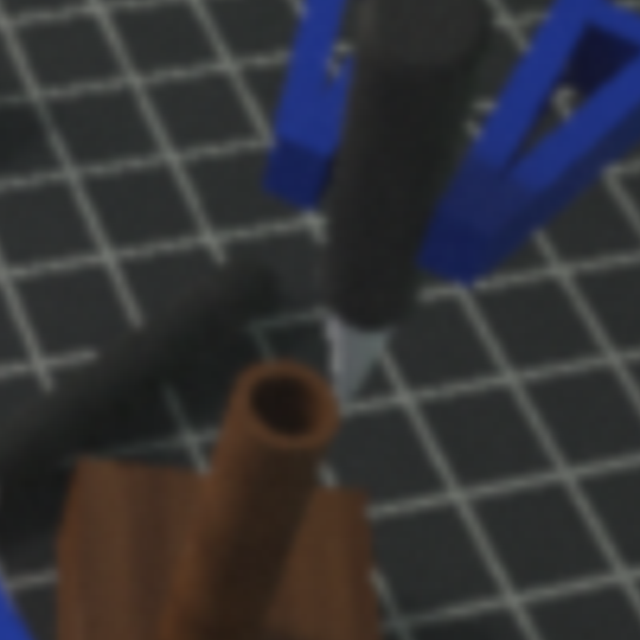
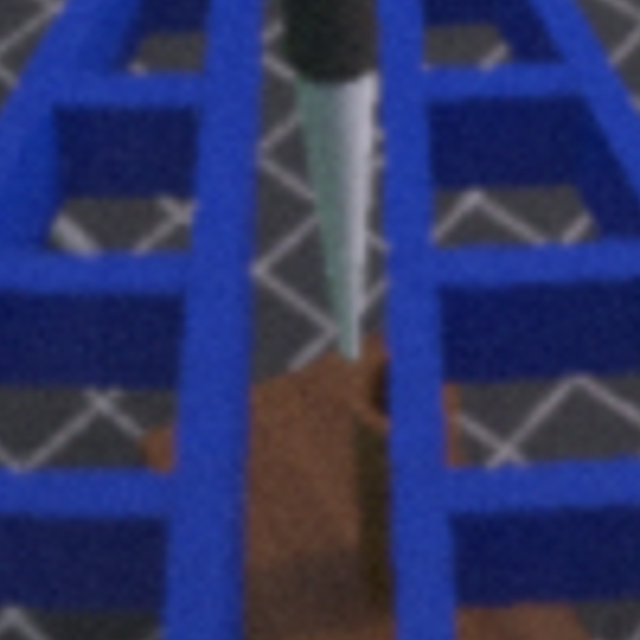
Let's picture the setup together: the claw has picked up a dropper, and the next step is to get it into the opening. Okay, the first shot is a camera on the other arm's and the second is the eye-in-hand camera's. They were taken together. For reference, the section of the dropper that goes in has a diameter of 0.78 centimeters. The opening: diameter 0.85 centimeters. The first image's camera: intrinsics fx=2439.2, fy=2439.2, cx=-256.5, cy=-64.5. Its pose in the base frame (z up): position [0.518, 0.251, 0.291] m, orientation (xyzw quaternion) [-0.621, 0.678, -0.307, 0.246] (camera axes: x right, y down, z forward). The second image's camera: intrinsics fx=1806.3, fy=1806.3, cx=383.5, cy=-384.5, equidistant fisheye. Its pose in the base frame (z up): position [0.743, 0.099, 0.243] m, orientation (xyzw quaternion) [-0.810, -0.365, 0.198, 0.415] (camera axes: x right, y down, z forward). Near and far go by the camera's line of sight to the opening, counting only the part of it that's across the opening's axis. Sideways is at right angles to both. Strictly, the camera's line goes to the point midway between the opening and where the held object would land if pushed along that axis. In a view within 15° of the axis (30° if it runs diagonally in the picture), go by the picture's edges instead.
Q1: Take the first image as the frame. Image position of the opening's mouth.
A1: [287, 404]
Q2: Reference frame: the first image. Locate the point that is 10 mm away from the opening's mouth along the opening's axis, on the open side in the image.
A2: [306, 349]
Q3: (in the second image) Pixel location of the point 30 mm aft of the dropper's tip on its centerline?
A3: [336, 111]
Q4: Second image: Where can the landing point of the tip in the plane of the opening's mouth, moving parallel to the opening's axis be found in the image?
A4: [351, 386]
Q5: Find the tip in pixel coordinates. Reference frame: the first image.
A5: [344, 395]
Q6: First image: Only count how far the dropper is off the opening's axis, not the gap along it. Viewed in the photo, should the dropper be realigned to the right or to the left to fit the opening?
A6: Left
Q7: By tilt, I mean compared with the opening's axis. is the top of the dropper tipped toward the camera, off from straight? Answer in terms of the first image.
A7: yes
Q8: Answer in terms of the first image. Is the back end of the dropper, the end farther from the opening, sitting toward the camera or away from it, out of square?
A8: Toward the camera
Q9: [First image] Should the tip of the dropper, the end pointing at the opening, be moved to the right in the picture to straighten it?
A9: No
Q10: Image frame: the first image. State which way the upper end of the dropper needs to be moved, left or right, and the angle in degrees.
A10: Right, 2.6 degrees
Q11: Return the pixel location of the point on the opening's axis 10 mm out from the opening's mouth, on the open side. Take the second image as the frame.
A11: [401, 340]
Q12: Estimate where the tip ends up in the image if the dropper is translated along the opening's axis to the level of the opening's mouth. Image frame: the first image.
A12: [331, 431]
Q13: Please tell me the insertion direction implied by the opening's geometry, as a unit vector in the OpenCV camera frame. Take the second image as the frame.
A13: [0.02, 0.82, 0.58]
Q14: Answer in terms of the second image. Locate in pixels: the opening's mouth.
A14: [402, 388]
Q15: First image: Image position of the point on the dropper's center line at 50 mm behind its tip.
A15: [380, 230]
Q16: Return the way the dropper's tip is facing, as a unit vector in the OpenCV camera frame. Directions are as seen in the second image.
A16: [0.04, 0.97, 0.23]
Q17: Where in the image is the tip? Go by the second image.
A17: [349, 356]
